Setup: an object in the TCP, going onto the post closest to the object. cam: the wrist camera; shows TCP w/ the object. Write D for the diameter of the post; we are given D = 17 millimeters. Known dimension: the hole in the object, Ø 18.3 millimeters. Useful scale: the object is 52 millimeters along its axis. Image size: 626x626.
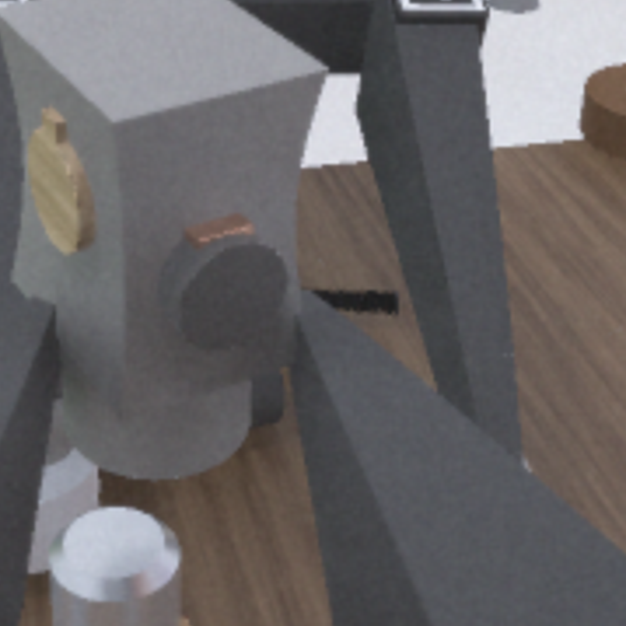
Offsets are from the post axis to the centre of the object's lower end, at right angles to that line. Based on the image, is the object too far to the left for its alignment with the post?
No

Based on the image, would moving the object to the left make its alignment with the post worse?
No

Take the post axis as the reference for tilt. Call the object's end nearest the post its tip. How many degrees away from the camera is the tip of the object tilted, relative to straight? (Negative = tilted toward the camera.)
2°

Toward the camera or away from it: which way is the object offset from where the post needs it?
Away

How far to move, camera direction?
3 mm toward the camera.
